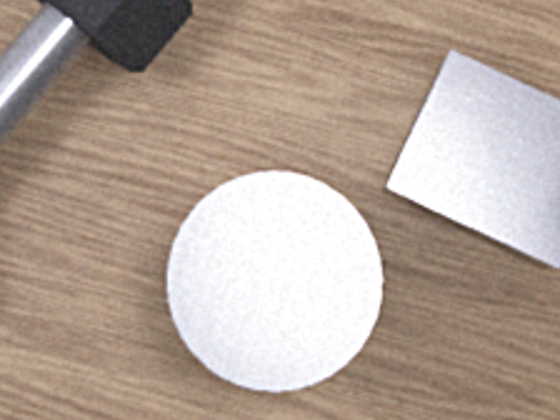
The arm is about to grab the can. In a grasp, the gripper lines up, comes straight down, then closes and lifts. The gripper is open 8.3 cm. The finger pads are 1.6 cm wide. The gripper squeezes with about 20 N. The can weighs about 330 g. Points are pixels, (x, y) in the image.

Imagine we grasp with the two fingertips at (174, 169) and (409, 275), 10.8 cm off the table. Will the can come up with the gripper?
Yes
